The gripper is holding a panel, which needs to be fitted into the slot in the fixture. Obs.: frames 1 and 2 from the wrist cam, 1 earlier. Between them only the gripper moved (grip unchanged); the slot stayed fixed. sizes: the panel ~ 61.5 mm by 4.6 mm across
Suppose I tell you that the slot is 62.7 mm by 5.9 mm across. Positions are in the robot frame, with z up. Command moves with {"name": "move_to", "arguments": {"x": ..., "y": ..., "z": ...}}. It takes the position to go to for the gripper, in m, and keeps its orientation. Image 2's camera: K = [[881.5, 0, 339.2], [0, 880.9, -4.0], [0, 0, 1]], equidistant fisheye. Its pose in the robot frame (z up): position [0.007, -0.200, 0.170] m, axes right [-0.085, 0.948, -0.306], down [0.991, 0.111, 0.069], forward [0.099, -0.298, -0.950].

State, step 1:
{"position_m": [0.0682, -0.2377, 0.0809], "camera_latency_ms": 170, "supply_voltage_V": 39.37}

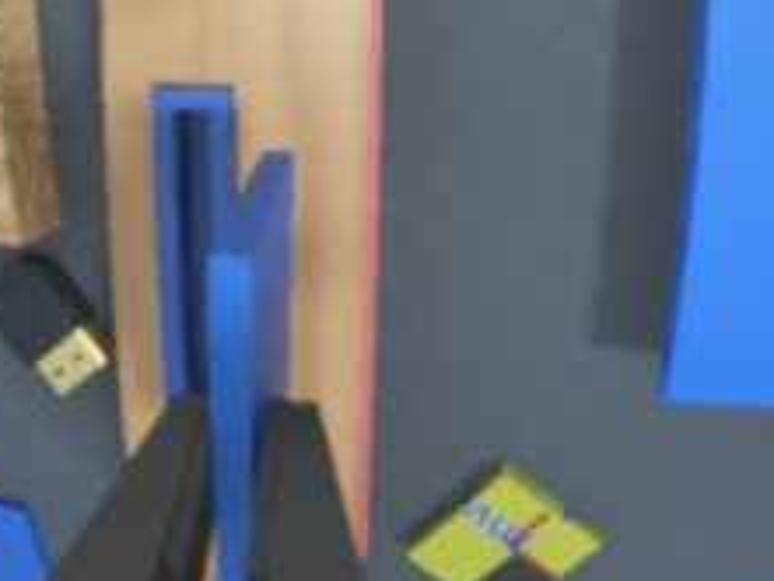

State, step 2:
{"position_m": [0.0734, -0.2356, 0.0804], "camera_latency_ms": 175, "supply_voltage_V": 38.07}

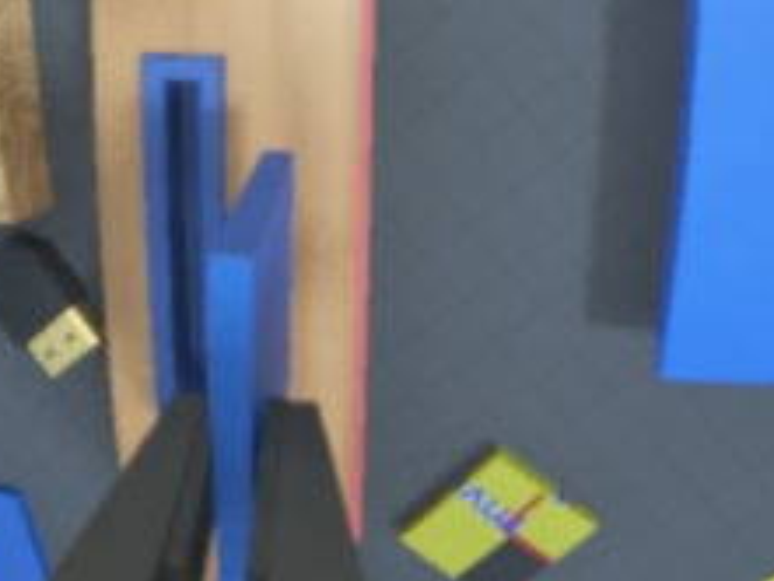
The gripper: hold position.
{"name": "move_to", "arguments": {"x": 0.0734, "y": -0.2356, "z": 0.0804}}
